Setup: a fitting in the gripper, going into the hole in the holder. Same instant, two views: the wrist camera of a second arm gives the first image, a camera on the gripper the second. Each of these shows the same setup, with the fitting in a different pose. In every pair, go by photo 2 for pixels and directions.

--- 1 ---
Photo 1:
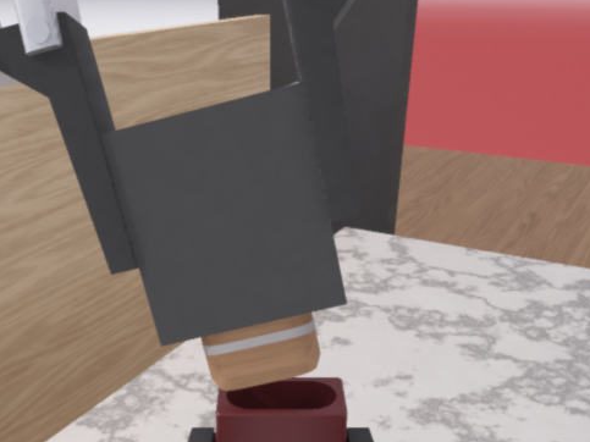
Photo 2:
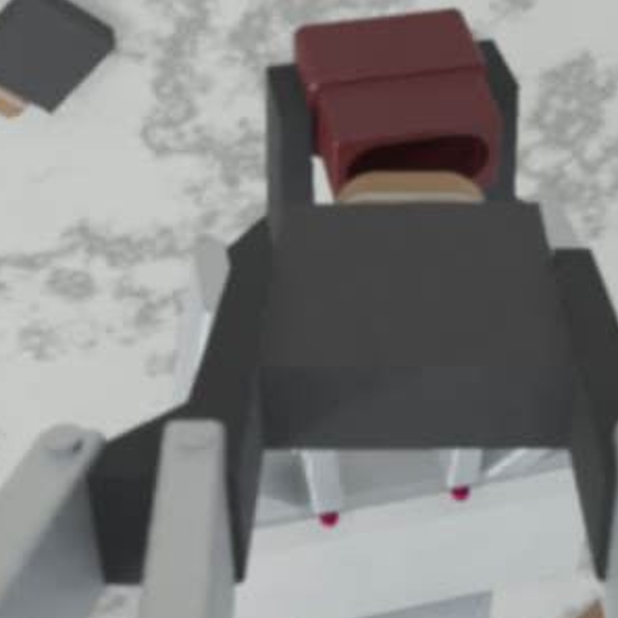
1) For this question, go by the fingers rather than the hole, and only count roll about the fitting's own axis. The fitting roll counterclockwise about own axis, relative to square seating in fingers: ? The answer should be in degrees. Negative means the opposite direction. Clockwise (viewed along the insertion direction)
0
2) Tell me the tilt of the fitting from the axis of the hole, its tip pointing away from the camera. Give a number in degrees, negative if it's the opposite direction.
20
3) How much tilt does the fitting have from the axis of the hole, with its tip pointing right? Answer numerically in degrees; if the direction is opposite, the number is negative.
8
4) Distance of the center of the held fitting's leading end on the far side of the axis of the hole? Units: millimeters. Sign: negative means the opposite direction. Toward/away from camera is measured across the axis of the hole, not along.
1.1
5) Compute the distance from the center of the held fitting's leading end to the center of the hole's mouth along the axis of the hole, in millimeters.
6.3 mm

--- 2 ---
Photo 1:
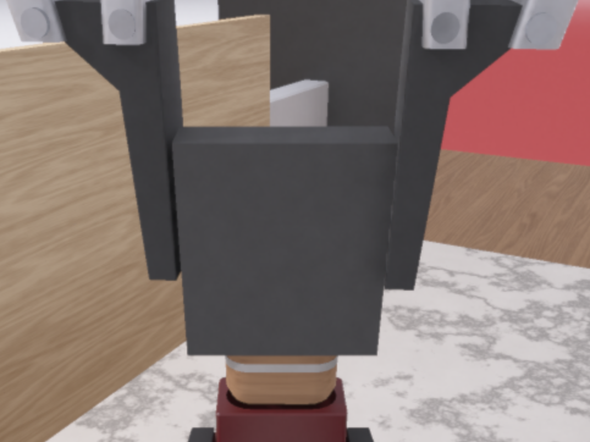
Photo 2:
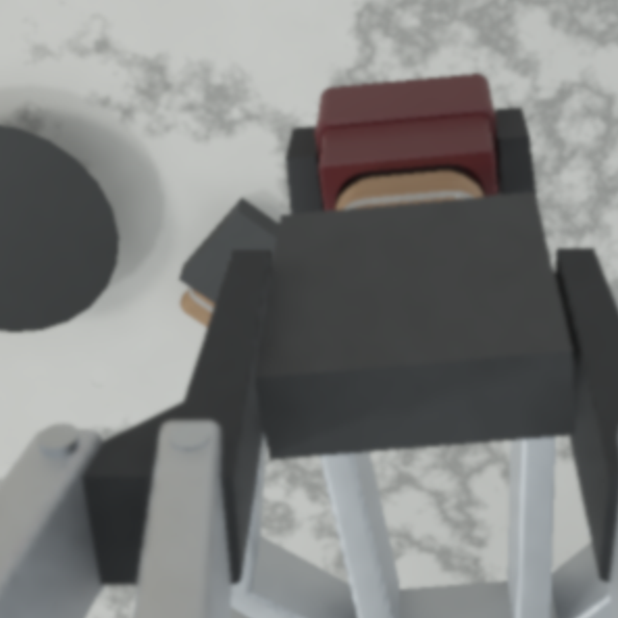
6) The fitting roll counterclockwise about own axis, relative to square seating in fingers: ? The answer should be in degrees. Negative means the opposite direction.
6
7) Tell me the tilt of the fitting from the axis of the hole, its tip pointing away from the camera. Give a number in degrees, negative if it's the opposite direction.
0
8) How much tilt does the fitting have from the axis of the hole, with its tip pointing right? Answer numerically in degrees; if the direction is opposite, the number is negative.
0
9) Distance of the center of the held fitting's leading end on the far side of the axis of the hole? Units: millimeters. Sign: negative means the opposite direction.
0.1
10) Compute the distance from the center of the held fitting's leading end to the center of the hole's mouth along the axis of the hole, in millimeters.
1.0 mm

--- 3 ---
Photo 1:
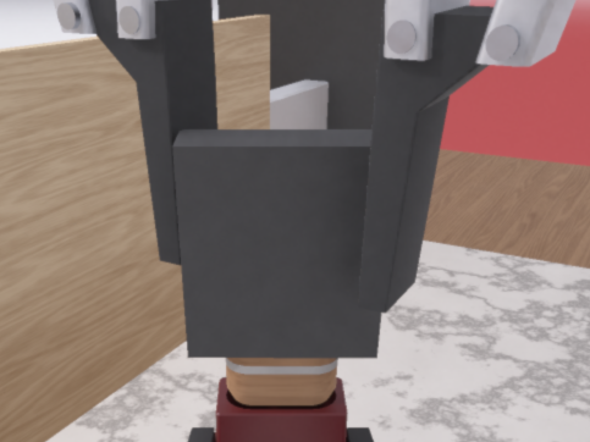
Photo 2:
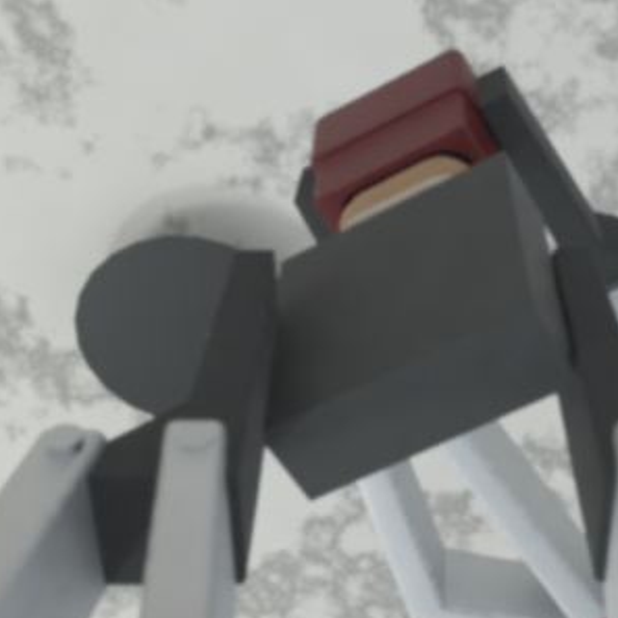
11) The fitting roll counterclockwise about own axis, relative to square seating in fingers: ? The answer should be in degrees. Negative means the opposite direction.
29
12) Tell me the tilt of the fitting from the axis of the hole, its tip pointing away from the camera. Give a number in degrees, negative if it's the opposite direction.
0
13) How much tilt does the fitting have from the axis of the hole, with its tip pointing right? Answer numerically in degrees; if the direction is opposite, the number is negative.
0
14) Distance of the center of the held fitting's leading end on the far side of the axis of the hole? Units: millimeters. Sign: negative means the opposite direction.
-0.1
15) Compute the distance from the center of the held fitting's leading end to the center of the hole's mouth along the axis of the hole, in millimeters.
0.4 mm

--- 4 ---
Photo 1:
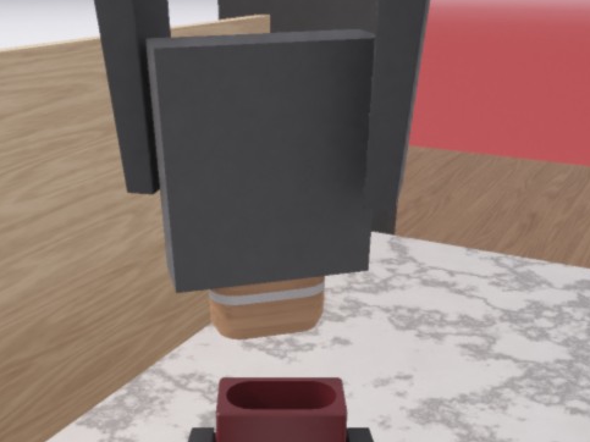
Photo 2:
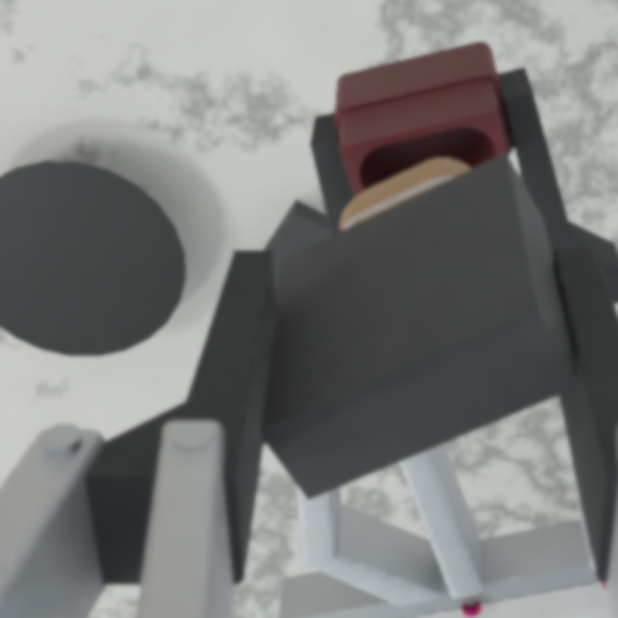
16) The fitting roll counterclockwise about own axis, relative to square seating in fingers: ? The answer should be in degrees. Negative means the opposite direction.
28
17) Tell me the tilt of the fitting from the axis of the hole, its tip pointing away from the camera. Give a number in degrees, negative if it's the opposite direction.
0
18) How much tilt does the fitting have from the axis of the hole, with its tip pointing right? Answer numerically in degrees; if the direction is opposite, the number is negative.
1
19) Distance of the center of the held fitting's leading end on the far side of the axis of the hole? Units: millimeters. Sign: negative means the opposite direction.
-2.1
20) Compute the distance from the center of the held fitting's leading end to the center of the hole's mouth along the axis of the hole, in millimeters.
17.4 mm
